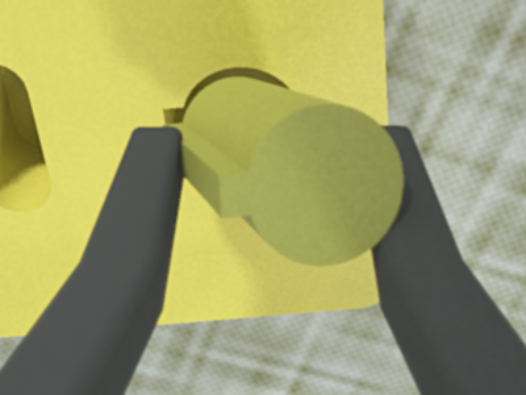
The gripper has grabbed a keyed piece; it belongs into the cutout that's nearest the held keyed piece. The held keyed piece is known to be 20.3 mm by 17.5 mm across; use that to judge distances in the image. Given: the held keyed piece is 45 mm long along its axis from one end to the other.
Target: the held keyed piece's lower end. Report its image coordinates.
[237, 133]

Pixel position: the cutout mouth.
[241, 120]

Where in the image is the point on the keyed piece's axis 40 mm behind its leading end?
[313, 177]

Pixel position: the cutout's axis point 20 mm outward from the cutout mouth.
[237, 189]

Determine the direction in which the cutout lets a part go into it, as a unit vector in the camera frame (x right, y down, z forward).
[-0.02, -0.46, 0.89]

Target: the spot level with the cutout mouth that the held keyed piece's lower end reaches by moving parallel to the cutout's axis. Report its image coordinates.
[239, 103]

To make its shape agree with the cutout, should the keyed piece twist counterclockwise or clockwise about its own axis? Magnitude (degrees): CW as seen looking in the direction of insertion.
Counterclockwise, 5.4°

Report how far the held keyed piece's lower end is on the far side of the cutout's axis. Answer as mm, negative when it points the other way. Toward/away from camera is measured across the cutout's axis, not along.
-3

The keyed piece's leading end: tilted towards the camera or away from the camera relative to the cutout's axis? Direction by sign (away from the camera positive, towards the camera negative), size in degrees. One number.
24.3

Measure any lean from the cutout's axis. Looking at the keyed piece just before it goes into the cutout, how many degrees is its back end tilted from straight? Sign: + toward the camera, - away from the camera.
+24.3°

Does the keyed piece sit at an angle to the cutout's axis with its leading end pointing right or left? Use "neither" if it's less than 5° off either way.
Left

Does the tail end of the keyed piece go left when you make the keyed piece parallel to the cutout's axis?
Yes
